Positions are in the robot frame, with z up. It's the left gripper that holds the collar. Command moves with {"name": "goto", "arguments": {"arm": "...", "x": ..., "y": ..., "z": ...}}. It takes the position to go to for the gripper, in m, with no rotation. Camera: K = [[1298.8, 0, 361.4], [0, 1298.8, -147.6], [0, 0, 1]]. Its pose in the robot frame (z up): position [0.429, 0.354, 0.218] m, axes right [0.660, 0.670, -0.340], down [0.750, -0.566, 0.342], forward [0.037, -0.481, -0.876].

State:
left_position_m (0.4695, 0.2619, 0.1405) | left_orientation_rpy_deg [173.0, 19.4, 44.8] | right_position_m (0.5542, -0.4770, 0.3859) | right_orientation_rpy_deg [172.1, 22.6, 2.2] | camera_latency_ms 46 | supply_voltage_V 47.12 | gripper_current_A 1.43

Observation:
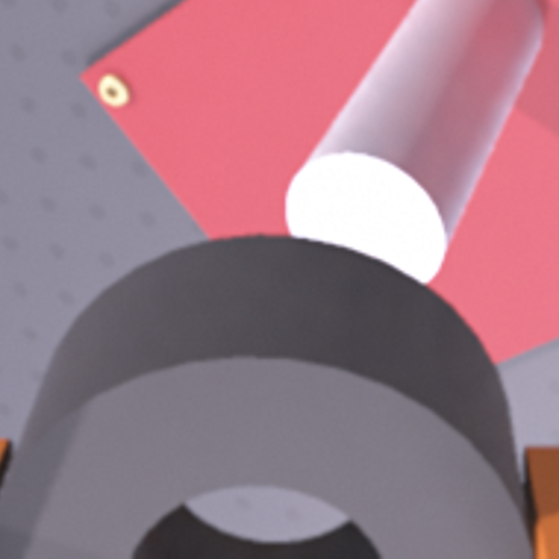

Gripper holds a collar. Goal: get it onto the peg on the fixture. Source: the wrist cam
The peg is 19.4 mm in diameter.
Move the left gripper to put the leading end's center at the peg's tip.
{"name": "goto", "arguments": {"arm": "left", "x": 0.4680, "y": 0.2582, "z": 0.1055}}

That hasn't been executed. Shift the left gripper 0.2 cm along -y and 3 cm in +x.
{"name": "goto", "arguments": {"arm": "left", "x": 0.4995, "y": 0.2599, "z": 0.1405}}
